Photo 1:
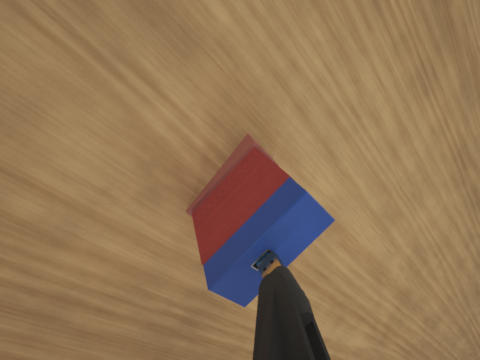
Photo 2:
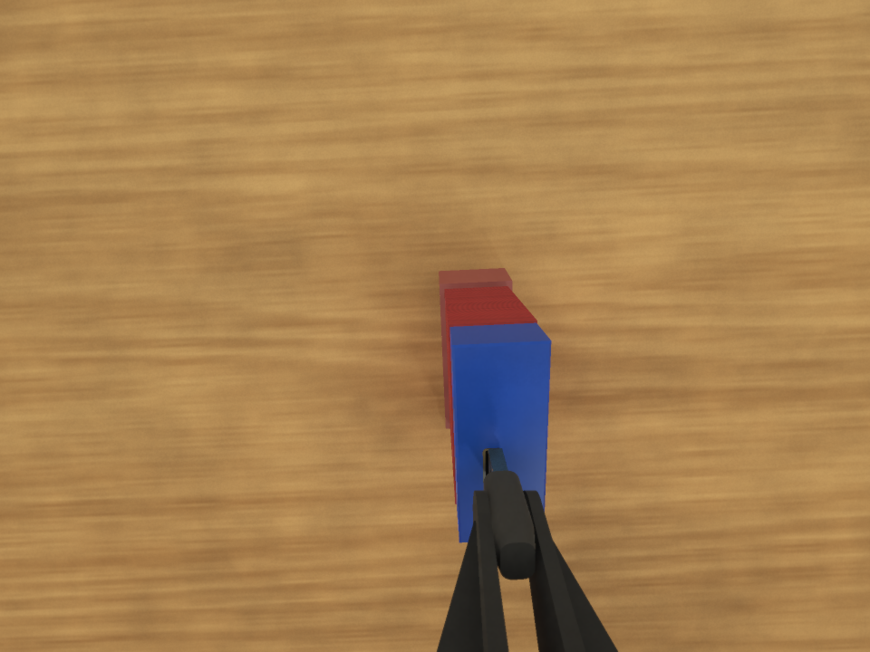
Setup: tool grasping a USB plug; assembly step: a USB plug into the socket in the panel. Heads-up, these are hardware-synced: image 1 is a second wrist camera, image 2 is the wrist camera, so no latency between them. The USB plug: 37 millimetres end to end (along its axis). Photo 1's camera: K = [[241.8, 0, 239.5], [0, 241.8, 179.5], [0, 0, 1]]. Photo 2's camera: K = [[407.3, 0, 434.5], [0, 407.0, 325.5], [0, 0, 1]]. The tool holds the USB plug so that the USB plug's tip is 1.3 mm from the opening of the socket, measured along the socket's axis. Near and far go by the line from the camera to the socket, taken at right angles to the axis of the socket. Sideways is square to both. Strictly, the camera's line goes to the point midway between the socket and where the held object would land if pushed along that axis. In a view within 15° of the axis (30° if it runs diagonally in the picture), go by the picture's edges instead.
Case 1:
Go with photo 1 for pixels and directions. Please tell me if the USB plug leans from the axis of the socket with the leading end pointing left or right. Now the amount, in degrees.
0 degrees

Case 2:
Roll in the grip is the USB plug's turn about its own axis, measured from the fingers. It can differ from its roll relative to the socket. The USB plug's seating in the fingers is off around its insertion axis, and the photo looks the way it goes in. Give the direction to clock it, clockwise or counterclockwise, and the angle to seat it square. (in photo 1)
clockwise, 3°

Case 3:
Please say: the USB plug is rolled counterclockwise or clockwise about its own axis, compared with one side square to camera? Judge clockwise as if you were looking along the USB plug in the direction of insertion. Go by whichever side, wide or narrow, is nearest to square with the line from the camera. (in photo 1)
Counterclockwise

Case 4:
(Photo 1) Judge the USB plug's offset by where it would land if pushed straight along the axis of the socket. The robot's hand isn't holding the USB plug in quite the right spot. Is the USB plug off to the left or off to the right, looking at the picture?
It's off to the right.

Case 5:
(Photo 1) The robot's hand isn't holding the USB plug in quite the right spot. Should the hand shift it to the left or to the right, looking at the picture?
It should shift it to the left.
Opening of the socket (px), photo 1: (263, 259)
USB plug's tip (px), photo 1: (266, 259)
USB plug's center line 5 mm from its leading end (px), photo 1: (270, 266)
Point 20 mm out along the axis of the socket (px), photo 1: (278, 289)
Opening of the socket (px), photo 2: (492, 466)
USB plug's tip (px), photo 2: (495, 464)
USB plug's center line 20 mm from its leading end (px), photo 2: (505, 509)
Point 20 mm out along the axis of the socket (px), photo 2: (502, 511)
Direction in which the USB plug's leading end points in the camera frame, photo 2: [0.00, -0.29, 0.96]
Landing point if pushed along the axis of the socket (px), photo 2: (494, 462)
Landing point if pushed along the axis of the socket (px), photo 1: (266, 258)
